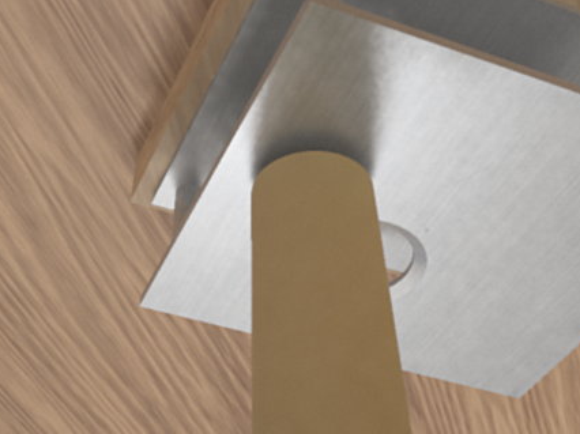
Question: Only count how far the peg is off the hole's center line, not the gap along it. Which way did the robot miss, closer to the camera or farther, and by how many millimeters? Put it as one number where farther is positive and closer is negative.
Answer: -20.3 mm

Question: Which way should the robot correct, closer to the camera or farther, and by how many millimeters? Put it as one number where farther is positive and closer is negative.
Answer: +20.3 mm

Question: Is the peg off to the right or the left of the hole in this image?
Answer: The left

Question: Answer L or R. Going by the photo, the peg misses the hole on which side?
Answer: L

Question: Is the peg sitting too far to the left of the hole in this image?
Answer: Yes
